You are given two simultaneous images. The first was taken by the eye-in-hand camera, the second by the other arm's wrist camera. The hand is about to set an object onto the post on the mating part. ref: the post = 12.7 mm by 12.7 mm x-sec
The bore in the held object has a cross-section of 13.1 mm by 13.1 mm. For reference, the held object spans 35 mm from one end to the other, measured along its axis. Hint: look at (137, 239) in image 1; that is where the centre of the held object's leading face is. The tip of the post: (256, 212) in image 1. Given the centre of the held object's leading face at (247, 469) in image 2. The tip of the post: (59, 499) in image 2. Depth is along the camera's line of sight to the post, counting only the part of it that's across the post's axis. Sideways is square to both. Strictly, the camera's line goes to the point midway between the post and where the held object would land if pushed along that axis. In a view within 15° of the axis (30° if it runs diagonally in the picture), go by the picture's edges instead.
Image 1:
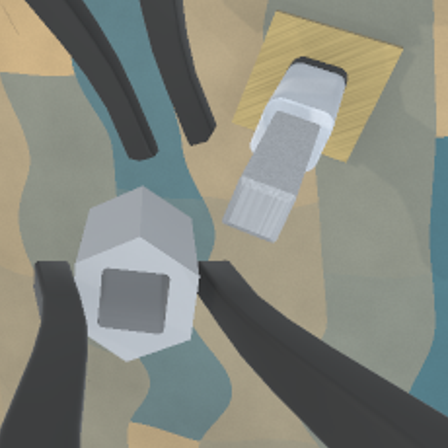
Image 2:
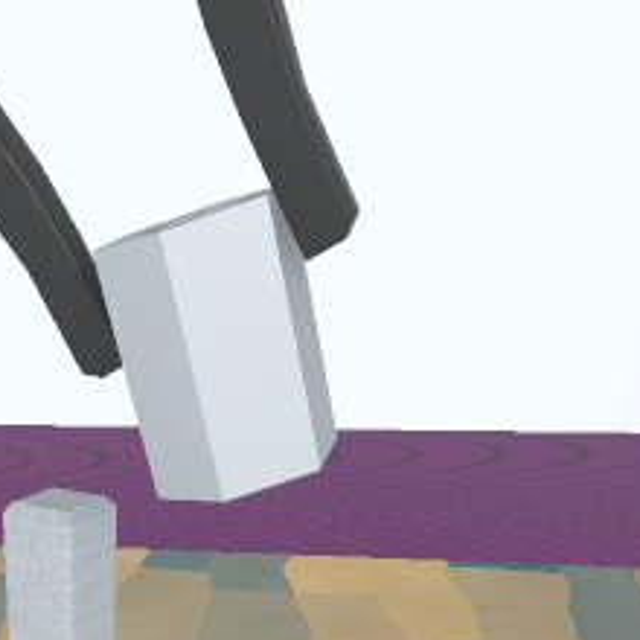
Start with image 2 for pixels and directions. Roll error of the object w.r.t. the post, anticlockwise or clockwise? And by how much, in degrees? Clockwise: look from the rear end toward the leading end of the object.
anticlockwise, 13°

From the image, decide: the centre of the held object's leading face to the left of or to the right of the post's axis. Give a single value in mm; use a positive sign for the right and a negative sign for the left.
27.7
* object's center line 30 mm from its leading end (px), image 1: (133, 290)
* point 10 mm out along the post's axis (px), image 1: (249, 229)
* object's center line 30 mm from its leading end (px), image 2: (199, 257)
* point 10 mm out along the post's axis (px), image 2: (57, 431)
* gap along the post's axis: 3.7 mm
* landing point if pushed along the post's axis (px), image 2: (246, 494)
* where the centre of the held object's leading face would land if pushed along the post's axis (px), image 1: (141, 233)
